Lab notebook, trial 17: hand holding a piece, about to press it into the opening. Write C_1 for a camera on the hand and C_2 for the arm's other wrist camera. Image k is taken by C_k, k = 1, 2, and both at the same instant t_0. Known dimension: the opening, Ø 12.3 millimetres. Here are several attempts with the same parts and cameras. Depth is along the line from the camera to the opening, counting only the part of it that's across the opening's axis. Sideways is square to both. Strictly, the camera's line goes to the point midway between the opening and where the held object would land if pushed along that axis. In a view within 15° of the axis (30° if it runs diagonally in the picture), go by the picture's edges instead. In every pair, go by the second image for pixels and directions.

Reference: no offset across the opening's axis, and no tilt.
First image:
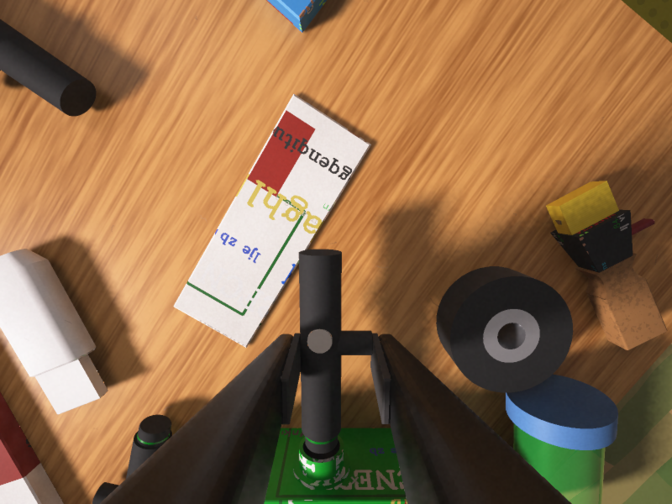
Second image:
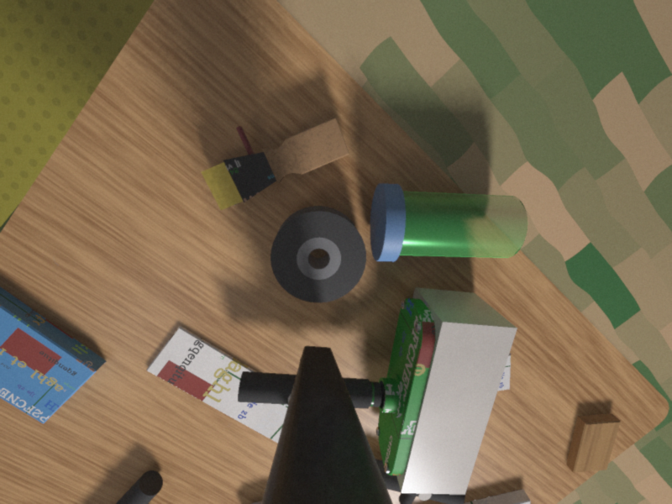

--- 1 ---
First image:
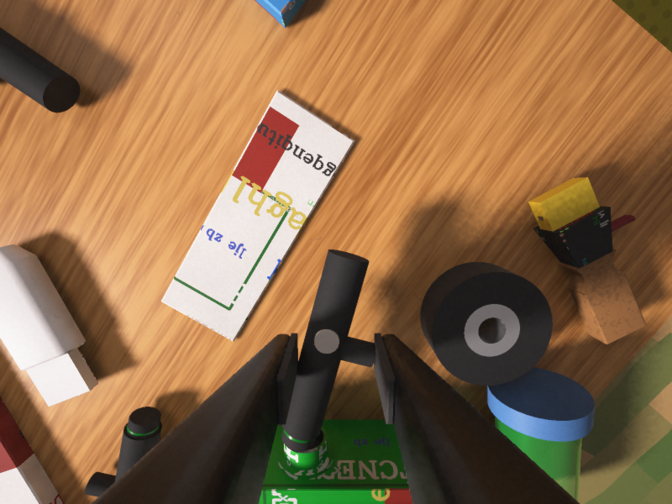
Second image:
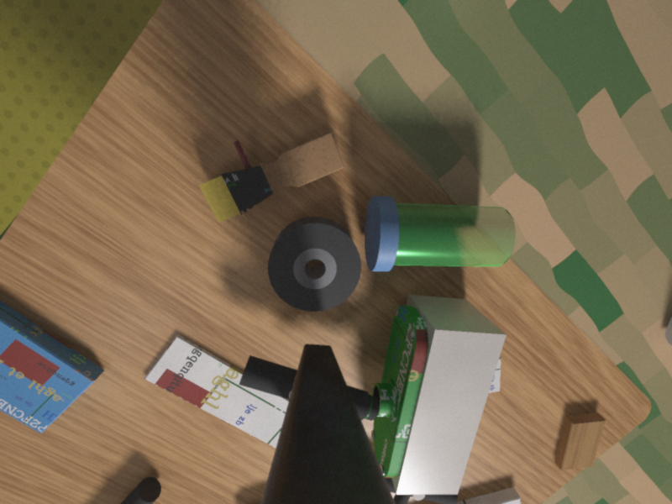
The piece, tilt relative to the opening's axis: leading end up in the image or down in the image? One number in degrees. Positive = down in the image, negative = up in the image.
+13
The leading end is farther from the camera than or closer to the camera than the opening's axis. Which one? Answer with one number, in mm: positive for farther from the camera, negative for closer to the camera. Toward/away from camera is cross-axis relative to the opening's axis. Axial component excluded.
-0.9
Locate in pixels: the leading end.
(373, 408)
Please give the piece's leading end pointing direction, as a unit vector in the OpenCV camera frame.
[0.92, 0.35, 0.16]
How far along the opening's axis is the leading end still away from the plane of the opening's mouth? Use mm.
1.5 mm
